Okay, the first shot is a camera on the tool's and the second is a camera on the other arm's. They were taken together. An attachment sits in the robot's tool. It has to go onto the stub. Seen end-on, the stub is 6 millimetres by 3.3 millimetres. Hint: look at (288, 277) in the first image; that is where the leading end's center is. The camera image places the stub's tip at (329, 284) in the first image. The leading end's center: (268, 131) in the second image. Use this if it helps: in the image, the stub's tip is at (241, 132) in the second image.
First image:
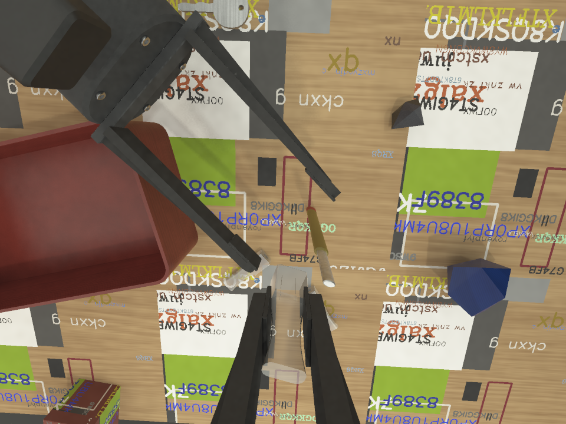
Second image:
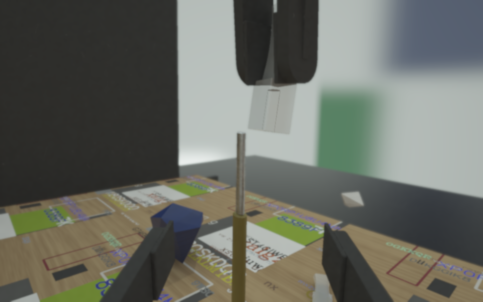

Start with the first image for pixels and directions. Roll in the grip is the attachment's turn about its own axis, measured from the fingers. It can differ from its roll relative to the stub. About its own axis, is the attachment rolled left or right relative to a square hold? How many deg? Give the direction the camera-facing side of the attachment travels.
19 degrees right
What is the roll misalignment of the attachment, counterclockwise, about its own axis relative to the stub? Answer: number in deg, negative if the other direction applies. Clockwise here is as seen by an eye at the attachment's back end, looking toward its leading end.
-1
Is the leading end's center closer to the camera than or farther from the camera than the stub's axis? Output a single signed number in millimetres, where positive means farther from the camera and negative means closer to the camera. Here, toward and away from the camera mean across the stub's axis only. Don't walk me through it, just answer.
-6.4
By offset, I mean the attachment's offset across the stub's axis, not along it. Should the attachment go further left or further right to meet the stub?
right
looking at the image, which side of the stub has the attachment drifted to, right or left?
left
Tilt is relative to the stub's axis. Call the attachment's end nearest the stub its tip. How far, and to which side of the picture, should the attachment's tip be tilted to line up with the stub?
2° to the left
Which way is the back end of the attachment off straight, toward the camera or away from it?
Away from the camera, by 8°.
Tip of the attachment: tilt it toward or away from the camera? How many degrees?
Away, 8°
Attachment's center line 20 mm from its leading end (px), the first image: (287, 308)
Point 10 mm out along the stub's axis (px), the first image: (332, 295)
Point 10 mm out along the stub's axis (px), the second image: (241, 108)
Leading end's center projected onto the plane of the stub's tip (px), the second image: (267, 136)
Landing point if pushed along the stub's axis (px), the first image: (288, 275)
